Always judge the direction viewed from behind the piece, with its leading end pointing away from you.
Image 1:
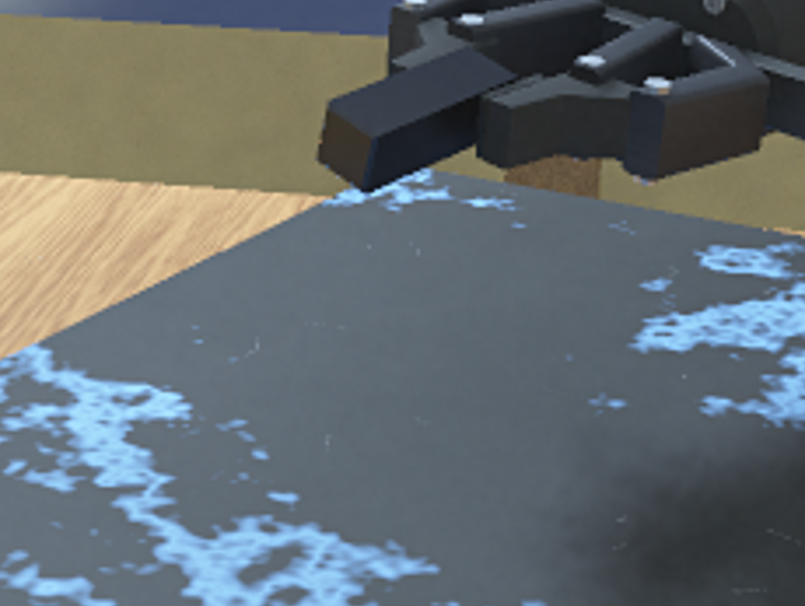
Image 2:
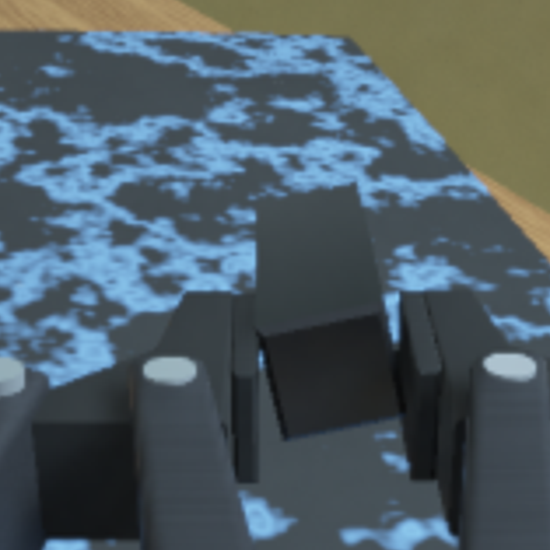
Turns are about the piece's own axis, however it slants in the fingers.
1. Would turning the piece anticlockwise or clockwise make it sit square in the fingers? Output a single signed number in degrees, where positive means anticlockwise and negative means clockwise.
-12.0
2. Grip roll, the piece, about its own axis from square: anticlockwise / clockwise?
Anticlockwise
